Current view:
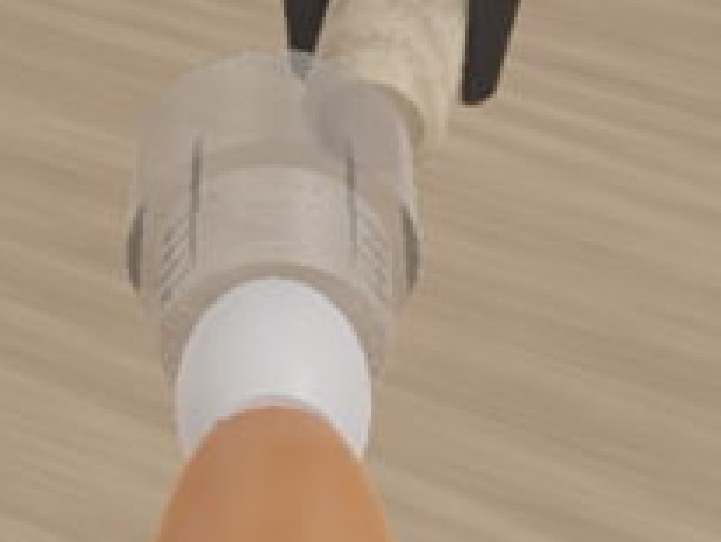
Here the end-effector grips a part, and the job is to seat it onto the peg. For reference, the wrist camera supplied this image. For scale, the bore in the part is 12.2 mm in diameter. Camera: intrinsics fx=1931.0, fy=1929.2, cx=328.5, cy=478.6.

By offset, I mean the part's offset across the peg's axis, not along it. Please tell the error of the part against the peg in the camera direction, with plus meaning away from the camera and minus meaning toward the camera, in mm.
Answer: +2.8 mm

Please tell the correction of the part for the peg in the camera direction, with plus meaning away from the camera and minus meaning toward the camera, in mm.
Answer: -2.8 mm

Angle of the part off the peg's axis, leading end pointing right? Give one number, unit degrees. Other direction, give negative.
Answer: -10

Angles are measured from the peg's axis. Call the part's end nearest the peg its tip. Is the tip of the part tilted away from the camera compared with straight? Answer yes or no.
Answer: yes
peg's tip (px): (371, 125)
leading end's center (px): (273, 164)
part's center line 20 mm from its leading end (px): (273, 343)
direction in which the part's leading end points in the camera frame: [-0.02, -0.72, 0.69]
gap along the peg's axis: 4.2 mm
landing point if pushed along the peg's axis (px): (283, 131)
